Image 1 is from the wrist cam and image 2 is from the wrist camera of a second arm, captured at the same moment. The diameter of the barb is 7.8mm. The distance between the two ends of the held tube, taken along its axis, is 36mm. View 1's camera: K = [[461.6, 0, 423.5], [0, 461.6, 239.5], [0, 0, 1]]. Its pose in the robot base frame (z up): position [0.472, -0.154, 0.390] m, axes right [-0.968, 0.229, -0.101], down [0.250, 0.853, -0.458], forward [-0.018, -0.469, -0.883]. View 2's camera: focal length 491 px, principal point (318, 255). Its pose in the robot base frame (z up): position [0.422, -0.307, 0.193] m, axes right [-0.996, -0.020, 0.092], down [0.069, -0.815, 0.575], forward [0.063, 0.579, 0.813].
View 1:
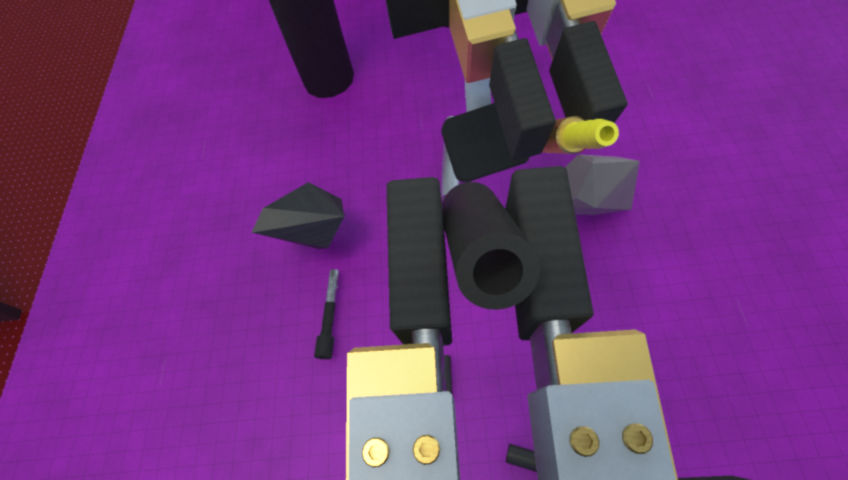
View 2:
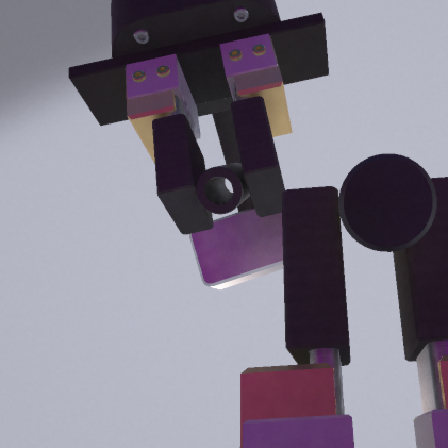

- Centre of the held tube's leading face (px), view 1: (469, 210)
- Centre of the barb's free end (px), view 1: (606, 133)
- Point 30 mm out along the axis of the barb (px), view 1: (675, 129)
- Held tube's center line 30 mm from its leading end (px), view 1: (491, 258)
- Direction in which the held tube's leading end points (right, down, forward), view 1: [-0.04, -0.34, 0.94]
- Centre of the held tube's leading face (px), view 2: (219, 190)
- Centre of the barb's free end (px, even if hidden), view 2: (360, 209)
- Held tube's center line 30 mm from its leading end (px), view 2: (234, 183)
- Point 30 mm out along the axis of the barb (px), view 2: (356, 210)
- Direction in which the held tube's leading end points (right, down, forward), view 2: [0.02, 0.22, -0.98]
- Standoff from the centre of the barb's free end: 11 mm
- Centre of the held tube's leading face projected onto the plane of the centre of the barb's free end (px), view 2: (209, 188)
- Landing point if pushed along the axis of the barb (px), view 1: (463, 204)

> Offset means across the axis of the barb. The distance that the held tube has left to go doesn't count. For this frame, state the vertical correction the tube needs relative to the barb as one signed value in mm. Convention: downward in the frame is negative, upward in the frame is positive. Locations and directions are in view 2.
-6 mm

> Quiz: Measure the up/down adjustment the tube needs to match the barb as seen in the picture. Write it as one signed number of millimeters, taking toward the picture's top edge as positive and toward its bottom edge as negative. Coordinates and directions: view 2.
-6 mm

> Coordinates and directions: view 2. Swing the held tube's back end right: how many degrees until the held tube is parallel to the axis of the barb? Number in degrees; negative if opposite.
3.6

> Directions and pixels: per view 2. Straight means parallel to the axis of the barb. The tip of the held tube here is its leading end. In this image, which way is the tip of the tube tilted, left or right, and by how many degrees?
Right, 3.6 degrees

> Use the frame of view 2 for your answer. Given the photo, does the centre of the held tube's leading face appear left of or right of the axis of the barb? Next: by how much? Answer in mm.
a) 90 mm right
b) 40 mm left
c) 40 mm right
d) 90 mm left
b

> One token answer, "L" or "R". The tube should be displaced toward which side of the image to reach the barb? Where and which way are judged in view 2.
R

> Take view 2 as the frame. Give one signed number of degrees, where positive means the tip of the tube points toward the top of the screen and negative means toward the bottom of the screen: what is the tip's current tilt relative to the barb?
-7.7

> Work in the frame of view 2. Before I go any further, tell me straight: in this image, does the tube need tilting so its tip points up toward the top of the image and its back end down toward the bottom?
Yes

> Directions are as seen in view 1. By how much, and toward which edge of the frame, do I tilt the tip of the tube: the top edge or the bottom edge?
8.5° toward the bottom edge

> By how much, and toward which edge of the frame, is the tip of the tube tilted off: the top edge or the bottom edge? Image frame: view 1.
8.5° toward the top edge

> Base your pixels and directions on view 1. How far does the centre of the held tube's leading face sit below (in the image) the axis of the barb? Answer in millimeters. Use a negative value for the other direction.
24

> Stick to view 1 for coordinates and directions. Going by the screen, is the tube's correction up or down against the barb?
The correction is up on the screen.
